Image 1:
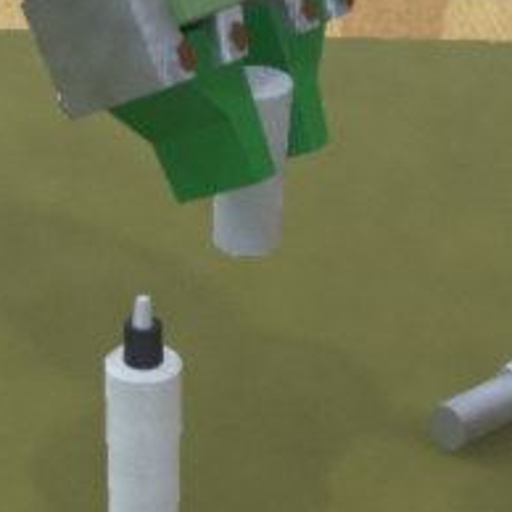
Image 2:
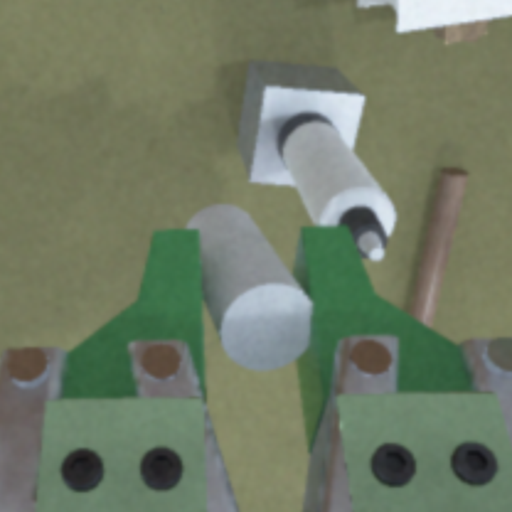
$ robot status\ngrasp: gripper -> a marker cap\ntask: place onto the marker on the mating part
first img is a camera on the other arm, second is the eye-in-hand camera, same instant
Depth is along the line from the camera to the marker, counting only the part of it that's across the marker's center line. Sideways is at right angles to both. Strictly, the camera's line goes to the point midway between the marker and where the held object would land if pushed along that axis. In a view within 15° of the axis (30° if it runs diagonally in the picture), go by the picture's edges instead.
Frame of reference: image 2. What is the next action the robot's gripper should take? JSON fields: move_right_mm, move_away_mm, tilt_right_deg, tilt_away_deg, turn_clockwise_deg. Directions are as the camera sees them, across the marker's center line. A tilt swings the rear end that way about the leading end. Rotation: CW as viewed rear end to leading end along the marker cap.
{"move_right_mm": 22.2, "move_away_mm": 15.0, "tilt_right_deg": -7, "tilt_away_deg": 1, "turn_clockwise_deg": 0}
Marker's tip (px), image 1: [143, 298]
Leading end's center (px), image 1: [245, 239]
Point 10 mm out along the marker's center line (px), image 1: [142, 244]
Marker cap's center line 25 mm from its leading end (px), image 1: [254, 110]
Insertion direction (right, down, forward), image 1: [0.00, 0.78, 0.62]
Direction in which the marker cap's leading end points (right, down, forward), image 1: [0.00, 0.70, 0.72]
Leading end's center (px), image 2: [219, 239]
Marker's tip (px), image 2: [376, 254]
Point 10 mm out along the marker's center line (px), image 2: [395, 283]
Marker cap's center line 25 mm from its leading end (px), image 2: [258, 310]
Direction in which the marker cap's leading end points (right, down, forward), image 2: [-0.14, -0.42, 0.90]
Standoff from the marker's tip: 2.1 mm
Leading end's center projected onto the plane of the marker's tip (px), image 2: [218, 234]
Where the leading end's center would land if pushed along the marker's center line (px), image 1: [245, 249]
